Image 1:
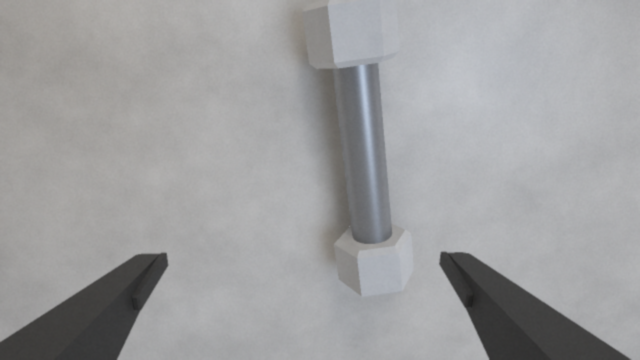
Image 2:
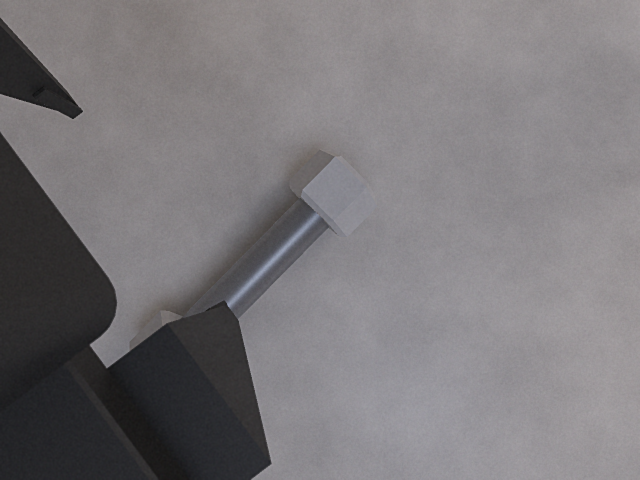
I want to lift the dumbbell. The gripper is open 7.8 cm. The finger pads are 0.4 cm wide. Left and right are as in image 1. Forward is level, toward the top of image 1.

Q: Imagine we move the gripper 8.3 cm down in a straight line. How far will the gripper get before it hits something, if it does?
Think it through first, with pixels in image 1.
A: Path of the gripper's tip: [305, 258] to [305, 170]
Height above the table: 13.7 cm to 5.4 cm
Nothing is in the way.
Answer: All the way
